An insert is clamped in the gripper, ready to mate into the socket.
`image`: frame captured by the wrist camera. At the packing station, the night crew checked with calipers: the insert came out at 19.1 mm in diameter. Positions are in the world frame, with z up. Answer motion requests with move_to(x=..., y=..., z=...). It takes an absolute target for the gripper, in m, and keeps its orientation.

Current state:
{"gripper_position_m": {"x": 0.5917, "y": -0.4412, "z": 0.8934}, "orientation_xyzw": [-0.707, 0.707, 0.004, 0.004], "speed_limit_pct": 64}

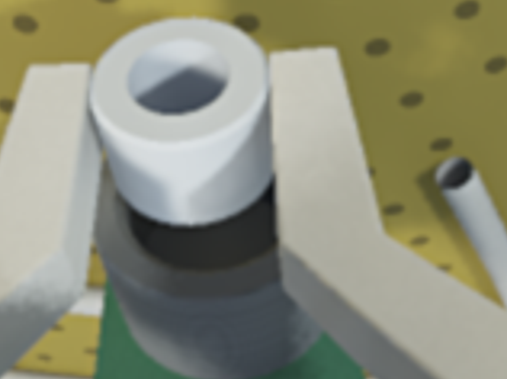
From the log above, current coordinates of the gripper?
{"x": 0.5917, "y": -0.4412, "z": 0.8934}
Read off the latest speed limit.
64%
